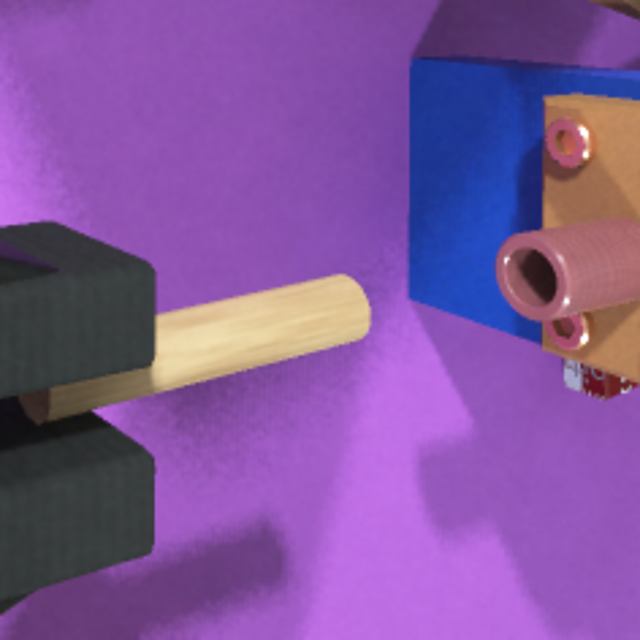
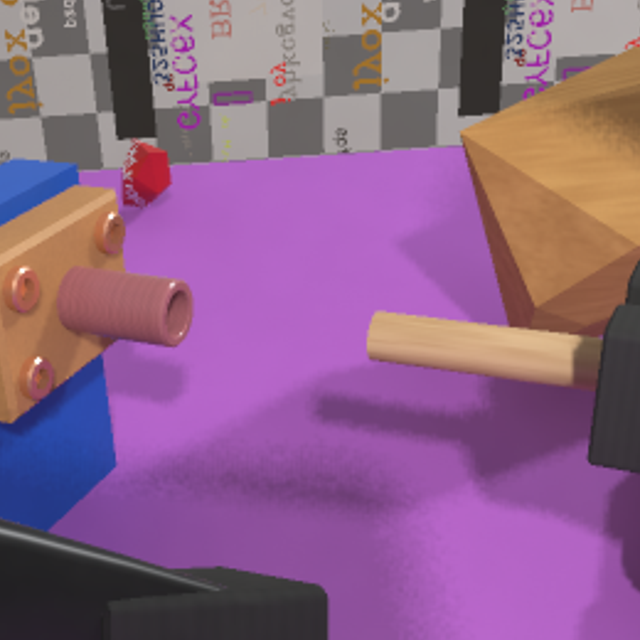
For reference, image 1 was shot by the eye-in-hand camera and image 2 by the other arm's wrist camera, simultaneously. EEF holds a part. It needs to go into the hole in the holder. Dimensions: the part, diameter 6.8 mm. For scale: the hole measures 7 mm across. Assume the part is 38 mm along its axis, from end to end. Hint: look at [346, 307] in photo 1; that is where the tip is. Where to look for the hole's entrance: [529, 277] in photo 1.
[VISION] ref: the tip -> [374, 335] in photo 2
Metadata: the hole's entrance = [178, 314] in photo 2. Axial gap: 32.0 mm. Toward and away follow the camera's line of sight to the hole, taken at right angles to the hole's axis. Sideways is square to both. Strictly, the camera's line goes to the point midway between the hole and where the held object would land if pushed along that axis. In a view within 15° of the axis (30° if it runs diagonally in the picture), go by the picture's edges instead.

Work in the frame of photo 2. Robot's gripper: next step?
Move the part 1 mm down in the image and 2 mm away from the camera. Then push it straight in.
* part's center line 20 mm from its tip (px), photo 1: [192, 344]
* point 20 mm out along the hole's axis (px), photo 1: [412, 301]
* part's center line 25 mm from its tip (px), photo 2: [561, 360]
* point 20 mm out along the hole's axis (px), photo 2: [299, 331]
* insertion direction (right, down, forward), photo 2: [-0.88, -0.19, 0.43]
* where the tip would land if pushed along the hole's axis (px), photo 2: [172, 306]
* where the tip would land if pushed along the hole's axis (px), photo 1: [544, 267]
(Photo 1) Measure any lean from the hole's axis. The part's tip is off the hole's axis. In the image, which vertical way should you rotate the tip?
Down
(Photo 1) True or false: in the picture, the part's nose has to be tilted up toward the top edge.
False
